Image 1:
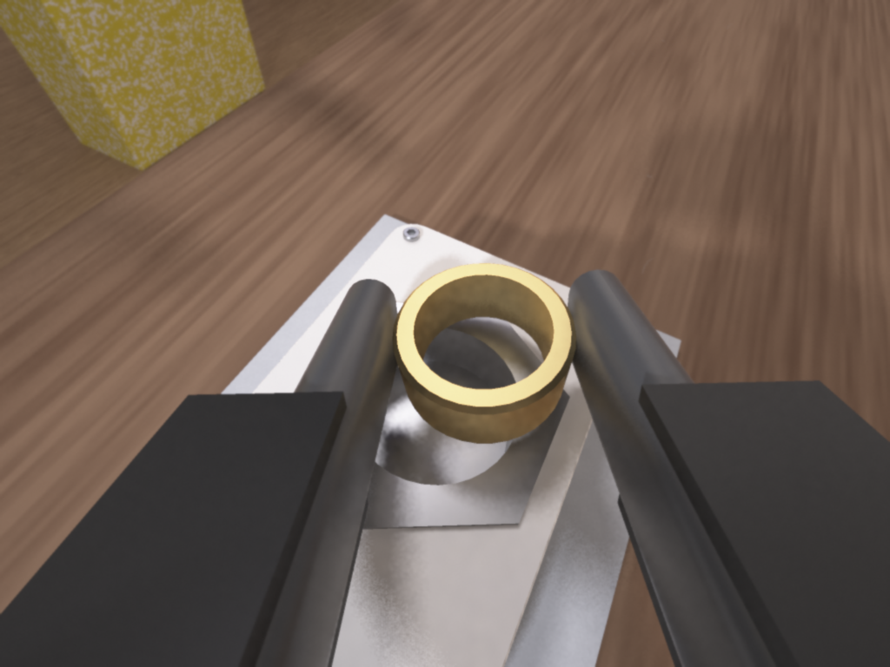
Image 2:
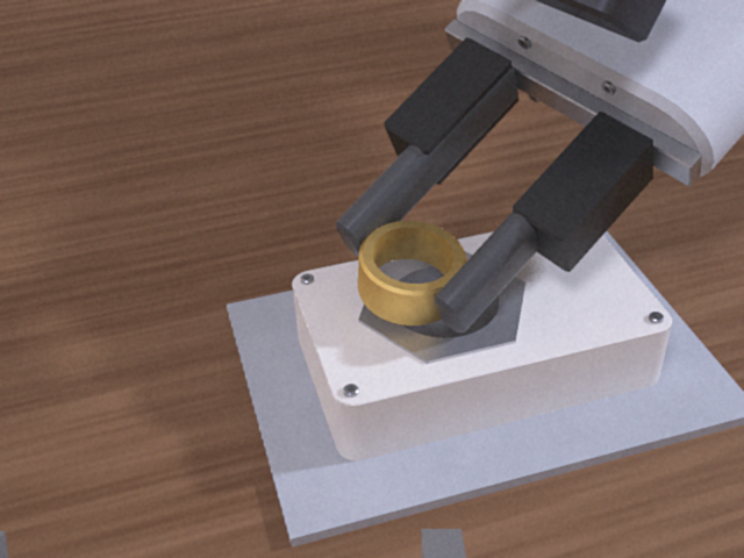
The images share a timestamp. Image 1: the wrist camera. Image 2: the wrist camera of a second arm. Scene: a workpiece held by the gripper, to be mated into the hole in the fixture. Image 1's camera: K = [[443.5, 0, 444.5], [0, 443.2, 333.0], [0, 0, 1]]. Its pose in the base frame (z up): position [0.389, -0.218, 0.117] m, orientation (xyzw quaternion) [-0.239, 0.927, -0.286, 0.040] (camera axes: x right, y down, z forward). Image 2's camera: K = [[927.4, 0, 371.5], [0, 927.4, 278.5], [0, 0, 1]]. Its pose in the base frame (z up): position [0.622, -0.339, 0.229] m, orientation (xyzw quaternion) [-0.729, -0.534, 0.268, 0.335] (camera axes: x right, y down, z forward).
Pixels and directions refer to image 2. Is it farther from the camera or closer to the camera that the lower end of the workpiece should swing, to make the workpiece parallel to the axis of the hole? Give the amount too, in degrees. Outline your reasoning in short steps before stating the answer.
Lower end at (409, 286)
10 mm back along its center line: (412, 264)
If it were straight, that would be at (409, 262)
The difference has a component of 2.0 px closer to the camera
At about 1.93 px/mm, that's 2.0 / 1.93 = 1.0 mm
Its top leans asin(1.0 / 10) = 6° that way, so its lower end points farther from the camera
=> Closer, 6°
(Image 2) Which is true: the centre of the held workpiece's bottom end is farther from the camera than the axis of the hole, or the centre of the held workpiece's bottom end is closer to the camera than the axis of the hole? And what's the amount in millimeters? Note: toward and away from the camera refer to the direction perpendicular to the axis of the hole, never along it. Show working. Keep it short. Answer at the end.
Image 2: lower end at (409, 286), hole at (443, 300)
Image 1: lower end at (482, 366), hole at (435, 398)
Let g be the gap along the axis, d the offset away from image 2's camera, and s the offset to the right in image 2
s ≈ -11.2 mm
In image 2 it looks 4.3 mm out along the axis: 0.76 g + 0.65 d + 0.02 s = 4.3
In image 1 it looks 7.7 mm out along the axis: 0.42 g - 0.61 d - 0.67 s = 7.7
Solving: g = 3.9 mm, d = 2.4 mm
=> Farther, 2.4 mm
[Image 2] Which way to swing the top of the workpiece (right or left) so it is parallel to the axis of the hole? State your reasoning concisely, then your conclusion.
Lower end at (409, 286)
10 mm back along its center line: (412, 264)
If it were straight, that would be at (409, 262)
The difference has a component of 2.7 px right
At about 3.11 px/mm, that's 2.7 / 3.11 = 0.9 mm
Its top leans asin(0.9 / 10) = 5° that way, so its lower end points left
=> Left
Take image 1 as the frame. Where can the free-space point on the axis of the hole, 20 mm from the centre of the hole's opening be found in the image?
(441, 349)
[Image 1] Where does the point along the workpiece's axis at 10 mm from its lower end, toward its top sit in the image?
(482, 340)
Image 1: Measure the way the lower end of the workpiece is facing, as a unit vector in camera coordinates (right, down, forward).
[0.07, 0.56, 0.82]
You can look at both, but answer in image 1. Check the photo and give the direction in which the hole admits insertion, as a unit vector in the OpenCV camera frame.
[-0.06, 0.55, 0.83]
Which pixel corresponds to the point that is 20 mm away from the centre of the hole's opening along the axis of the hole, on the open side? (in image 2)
(444, 252)
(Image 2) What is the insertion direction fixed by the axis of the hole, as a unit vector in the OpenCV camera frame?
[0.03, 0.77, 0.63]
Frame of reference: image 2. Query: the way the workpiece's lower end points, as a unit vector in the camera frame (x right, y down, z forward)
[-0.05, 0.70, 0.71]
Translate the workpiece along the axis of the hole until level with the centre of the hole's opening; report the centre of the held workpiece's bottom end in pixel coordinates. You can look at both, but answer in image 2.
(409, 295)
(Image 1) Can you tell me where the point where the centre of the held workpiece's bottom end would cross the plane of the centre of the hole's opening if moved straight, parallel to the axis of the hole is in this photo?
(480, 374)
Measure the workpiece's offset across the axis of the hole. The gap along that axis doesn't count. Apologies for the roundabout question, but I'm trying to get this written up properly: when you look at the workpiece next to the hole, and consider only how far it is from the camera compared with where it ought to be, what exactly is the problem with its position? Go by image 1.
It's too far from the camera
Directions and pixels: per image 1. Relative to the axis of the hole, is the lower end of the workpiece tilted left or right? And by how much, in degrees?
Right, 8°
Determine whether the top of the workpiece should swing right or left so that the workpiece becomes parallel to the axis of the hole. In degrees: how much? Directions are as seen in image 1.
Right, 8°
